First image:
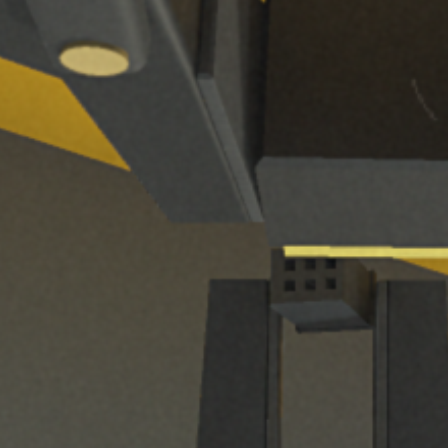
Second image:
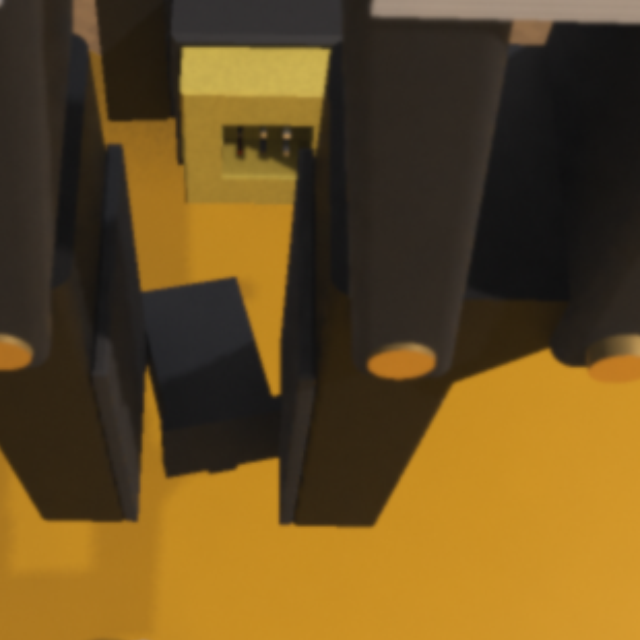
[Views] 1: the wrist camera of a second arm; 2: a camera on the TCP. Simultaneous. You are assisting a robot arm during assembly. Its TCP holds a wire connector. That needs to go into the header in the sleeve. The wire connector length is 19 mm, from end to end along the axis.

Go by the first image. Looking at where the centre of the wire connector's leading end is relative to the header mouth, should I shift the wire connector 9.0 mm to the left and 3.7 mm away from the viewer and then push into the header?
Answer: No. That move goes the wrong way. Tilt the wire connector's back end 13.9 degrees to the left, pivoting on its tip. Shift the wire connector 9.0 mm to the right and 3.7 mm away from the viewer. Then slide it straight in.
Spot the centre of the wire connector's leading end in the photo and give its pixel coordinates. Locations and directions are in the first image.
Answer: [306, 274]
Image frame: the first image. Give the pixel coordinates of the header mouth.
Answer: [376, 182]
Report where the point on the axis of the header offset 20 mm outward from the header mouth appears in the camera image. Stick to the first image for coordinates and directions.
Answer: [371, 231]
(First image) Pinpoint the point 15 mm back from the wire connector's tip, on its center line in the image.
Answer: [331, 297]
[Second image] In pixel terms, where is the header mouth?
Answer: [266, 152]
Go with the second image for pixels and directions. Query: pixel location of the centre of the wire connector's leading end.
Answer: [187, 307]
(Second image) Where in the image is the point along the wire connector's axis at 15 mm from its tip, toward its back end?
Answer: [216, 414]
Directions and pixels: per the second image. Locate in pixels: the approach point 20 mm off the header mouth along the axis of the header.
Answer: [266, 268]
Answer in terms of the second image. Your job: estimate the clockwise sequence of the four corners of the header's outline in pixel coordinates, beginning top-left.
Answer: [221, 124], [314, 125], [310, 179], [221, 178]
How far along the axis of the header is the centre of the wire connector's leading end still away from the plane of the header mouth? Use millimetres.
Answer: 29.4 mm
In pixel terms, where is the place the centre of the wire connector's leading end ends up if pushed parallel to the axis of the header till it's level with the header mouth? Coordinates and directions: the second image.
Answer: [196, 128]
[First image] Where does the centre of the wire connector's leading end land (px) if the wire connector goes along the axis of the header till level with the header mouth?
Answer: [302, 210]
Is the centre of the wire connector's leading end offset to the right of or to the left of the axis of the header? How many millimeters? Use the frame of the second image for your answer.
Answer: left, 9.1 mm
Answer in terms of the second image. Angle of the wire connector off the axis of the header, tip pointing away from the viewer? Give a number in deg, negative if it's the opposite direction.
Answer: -1.0
